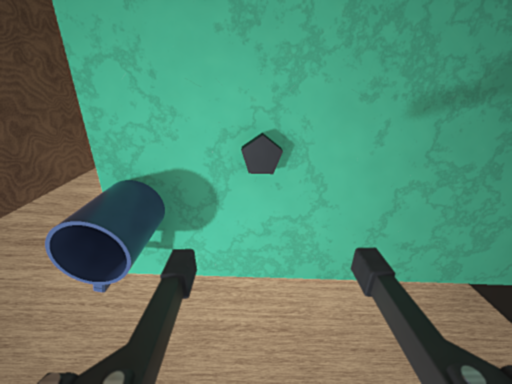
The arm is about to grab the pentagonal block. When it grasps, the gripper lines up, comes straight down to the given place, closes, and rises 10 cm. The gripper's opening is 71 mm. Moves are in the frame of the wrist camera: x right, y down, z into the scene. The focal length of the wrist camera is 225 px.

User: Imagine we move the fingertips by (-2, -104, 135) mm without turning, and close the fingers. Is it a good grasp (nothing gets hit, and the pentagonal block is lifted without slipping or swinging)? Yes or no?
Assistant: No

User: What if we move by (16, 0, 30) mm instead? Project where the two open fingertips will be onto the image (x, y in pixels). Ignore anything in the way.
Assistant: (236, 244) and (357, 243)

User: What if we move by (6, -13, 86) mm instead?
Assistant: (231, 212) and (316, 212)
